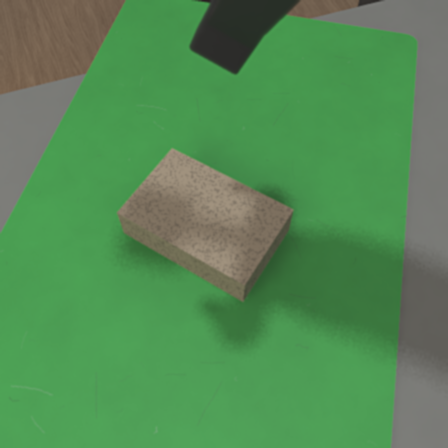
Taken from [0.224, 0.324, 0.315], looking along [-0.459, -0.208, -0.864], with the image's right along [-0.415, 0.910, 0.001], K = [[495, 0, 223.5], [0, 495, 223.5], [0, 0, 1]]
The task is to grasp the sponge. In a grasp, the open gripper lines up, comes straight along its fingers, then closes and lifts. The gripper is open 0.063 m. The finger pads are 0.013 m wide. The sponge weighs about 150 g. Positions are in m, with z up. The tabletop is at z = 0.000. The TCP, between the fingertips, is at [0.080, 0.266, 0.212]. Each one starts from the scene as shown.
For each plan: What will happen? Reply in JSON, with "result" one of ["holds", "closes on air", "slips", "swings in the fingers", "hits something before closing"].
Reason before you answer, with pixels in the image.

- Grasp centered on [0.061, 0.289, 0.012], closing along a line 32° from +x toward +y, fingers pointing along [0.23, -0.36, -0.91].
Open fingertips: [267, 202] and [284, 281]
Their height above the table: 0.012 m
Way in: clear.
The fingers overlap it by 0.020 m from their tips.
They meet a corner or a slope.
That's too steep for friction to hold.
Answer: {"result": "slips"}

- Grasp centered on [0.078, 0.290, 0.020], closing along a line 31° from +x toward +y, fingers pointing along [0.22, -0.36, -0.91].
Open fingertips: [261, 215] and [276, 299]
Their height above the table: 0.020 m
Way in: a finger hits the sponge at [278, 205].
Answer: {"result": "hits something before closing"}
